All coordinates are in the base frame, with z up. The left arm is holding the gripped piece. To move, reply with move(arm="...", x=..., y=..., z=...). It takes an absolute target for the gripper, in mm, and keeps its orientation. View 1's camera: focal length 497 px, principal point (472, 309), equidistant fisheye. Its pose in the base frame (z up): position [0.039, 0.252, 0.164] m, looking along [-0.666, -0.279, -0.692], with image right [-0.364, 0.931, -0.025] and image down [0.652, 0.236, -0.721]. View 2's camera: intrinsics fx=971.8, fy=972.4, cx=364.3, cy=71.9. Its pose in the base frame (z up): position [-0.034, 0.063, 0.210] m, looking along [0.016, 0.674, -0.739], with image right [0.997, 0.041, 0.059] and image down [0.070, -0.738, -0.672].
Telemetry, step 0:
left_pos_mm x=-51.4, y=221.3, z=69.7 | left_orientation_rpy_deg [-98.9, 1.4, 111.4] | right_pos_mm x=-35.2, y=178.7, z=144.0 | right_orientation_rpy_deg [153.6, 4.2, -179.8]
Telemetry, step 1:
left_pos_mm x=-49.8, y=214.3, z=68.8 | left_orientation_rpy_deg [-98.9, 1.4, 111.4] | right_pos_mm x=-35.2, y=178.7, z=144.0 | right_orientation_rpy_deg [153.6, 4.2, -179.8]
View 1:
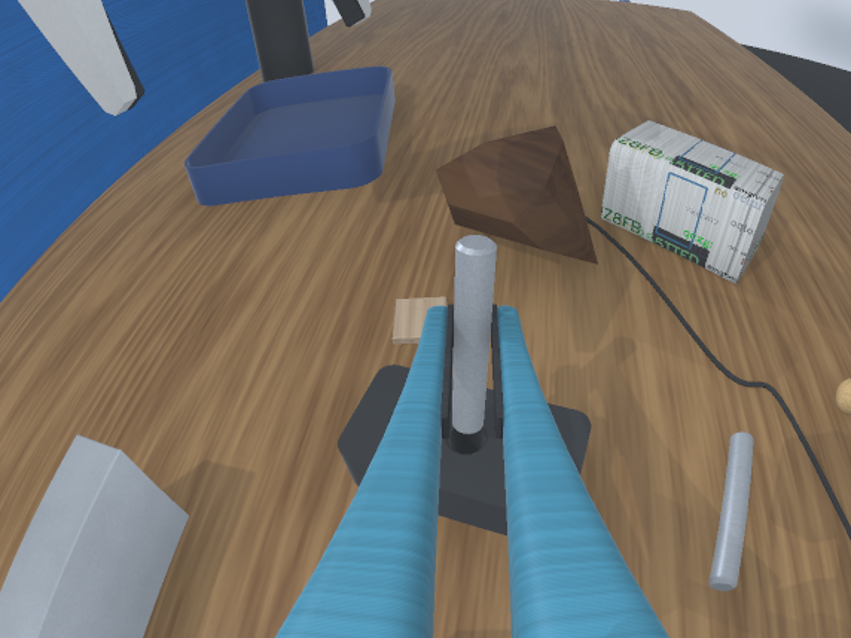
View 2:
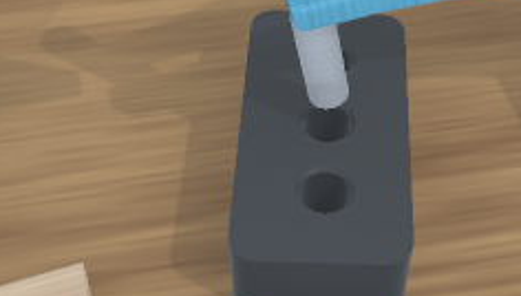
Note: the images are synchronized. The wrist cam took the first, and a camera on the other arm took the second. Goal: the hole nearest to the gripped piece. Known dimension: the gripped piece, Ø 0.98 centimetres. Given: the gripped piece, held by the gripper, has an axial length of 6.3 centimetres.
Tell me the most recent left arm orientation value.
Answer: [-98.9, 1.4, 111.4]
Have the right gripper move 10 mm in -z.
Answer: move(arm="right", x=-35.2, y=178.7, z=134.0)
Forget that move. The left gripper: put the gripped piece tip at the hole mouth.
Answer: move(arm="left", x=-50.0, y=213.5, z=60.1)
